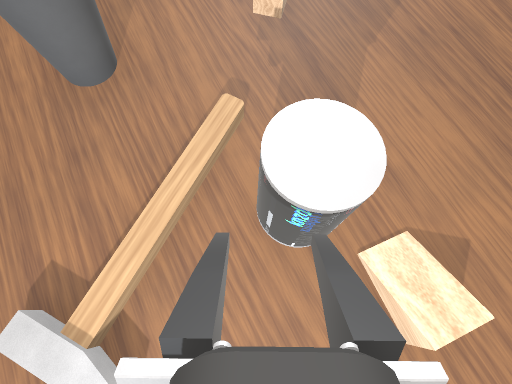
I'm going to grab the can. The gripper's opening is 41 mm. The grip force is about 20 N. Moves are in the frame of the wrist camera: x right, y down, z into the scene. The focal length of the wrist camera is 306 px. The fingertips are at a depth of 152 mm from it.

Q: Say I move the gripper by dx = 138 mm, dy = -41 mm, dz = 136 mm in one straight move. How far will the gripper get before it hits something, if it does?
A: About 48 mm

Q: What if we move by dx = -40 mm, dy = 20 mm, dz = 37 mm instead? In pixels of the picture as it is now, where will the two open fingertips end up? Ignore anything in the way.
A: (170, 261) and (236, 262)

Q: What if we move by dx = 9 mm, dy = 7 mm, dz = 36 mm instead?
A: (249, 240) and (315, 241)

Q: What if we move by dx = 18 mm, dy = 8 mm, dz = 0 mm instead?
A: (265, 253) and (347, 255)

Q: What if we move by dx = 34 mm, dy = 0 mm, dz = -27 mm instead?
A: (306, 247) and (406, 249)
